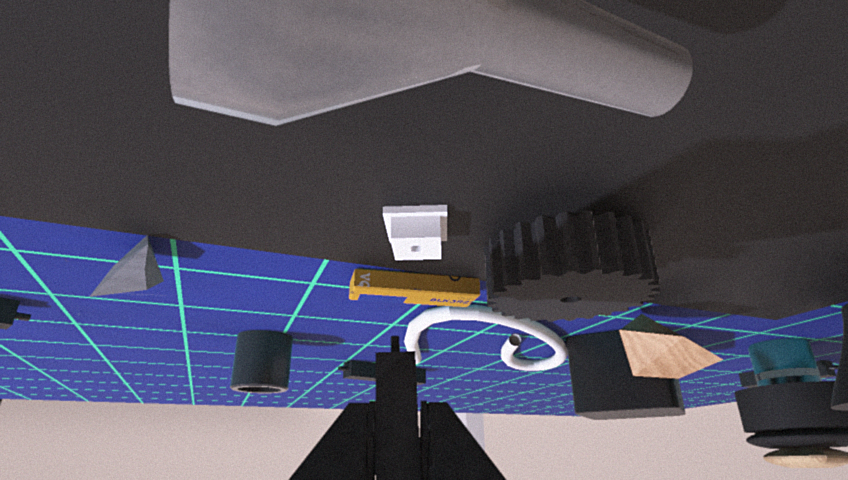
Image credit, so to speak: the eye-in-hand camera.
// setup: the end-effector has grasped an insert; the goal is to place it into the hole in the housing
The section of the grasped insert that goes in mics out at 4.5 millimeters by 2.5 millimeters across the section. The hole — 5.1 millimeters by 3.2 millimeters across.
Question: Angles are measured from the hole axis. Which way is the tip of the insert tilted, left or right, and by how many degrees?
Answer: Left, 2 degrees

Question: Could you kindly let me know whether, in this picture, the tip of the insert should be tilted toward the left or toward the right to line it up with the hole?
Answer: The tip should be tilted toward the right.

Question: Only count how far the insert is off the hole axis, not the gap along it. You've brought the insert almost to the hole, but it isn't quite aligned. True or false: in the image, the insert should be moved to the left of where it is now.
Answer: False

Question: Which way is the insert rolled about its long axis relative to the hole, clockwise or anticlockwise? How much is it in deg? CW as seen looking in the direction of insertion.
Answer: Can't tell exactly from this view: probably between 15° clockwise and 14° anticlockwise. A closer look or another angle would help.

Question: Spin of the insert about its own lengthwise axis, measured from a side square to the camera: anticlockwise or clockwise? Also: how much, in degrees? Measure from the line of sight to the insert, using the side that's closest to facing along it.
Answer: Can't tell exactly from this view: somewhere between 4° clockwise and 25° anticlockwise. I'd look again from closer, or from another side.

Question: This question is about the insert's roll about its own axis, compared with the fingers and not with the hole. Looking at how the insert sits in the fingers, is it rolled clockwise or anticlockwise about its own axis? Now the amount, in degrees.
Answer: Can't tell exactly from this view: somewhere between 9° clockwise and 20° anticlockwise. I'd look again from closer, or from another side.

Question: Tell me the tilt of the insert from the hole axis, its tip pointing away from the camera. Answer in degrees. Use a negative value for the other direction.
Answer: 7

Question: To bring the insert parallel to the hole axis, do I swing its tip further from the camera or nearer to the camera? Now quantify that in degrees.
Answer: Nearer, 7°

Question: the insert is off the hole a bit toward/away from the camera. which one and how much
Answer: away, 3.5 mm

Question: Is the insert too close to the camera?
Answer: No.

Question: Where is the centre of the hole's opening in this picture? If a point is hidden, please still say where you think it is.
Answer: (416, 249)

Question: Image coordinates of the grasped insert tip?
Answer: (394, 338)

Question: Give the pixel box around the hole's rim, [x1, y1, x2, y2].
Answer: [411, 245, 422, 252]

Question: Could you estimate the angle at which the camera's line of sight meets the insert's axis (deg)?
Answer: 69°

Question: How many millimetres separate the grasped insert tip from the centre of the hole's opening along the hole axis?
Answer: 25.3 mm

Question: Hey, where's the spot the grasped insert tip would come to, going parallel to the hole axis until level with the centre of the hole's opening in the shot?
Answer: (396, 253)

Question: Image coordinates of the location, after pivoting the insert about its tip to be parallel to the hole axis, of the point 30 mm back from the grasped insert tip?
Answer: (393, 455)
